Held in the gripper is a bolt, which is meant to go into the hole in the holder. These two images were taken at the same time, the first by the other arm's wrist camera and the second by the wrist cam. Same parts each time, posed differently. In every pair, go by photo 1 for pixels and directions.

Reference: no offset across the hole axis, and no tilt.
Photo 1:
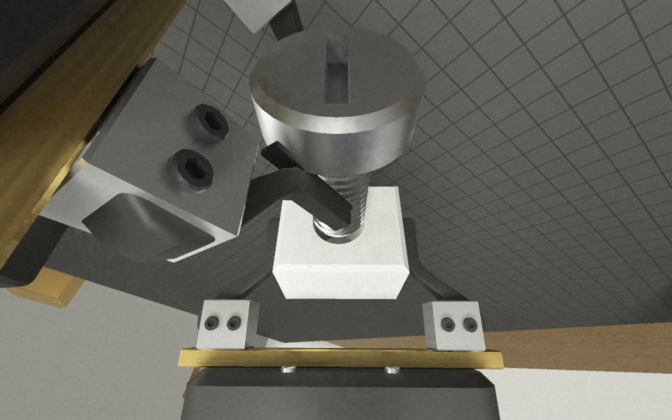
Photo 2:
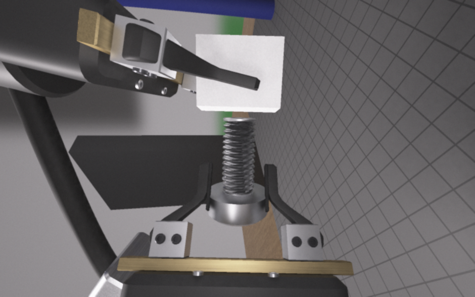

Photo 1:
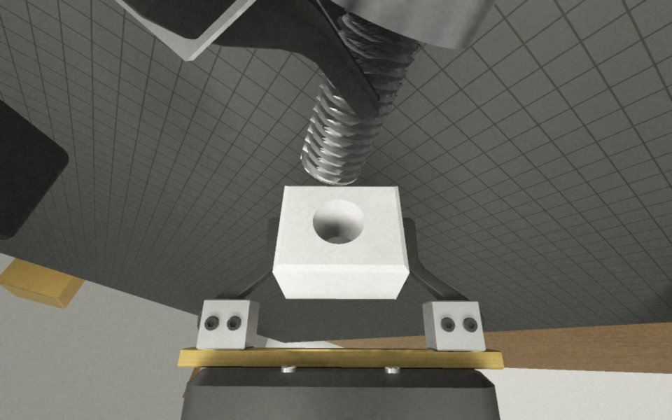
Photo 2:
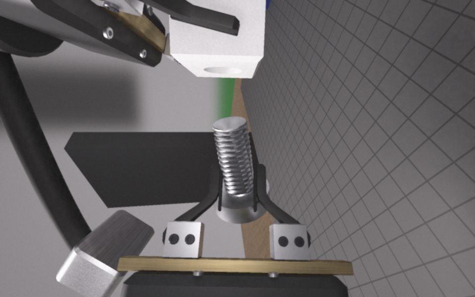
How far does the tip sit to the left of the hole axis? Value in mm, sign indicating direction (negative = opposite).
2.4
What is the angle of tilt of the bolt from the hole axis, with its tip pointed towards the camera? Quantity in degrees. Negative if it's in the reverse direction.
8.2
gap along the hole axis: 27.3 mm

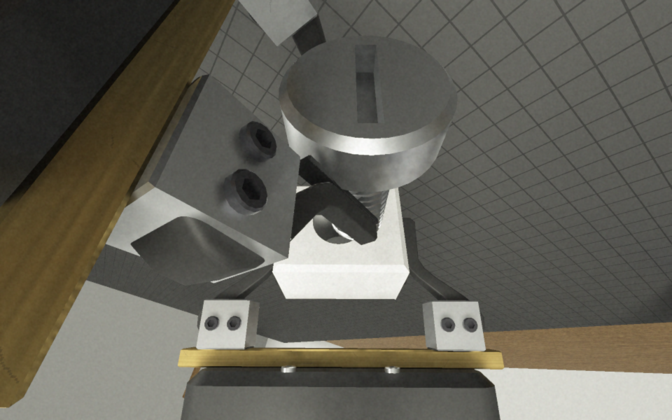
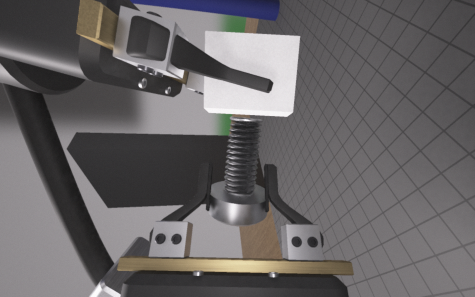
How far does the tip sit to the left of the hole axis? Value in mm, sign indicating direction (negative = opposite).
-6.7
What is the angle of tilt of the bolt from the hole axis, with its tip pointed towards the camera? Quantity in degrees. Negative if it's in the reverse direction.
-2.7
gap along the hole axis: 2.6 mm

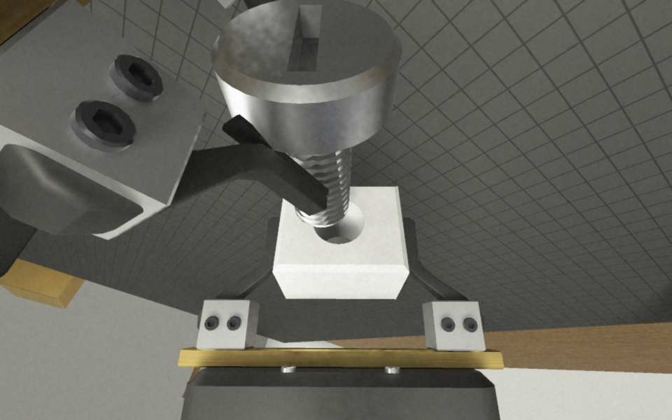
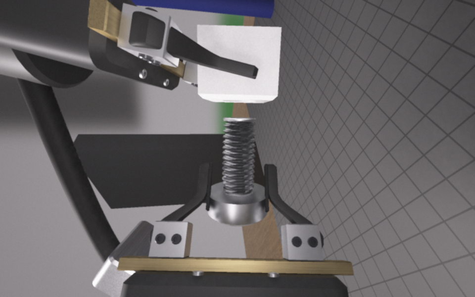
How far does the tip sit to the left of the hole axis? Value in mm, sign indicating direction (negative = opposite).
5.9
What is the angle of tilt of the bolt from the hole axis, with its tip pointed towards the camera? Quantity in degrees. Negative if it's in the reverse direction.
0.0
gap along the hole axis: 9.8 mm
